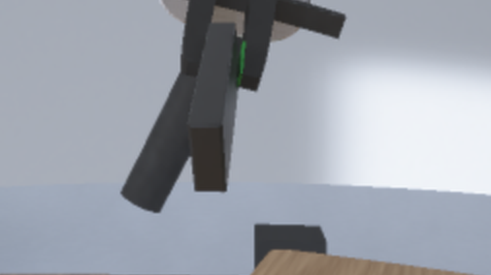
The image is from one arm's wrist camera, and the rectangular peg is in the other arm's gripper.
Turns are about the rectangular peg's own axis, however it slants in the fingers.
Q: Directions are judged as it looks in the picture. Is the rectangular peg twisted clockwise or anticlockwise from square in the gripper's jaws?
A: anticlockwise

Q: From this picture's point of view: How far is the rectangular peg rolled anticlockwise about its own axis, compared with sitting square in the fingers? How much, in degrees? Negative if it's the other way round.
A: 16

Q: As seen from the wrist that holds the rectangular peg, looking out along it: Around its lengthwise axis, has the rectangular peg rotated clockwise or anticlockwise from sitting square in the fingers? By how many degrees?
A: clockwise, 16°

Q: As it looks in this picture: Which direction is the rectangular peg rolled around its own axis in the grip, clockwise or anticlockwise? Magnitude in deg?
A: anticlockwise, 16°
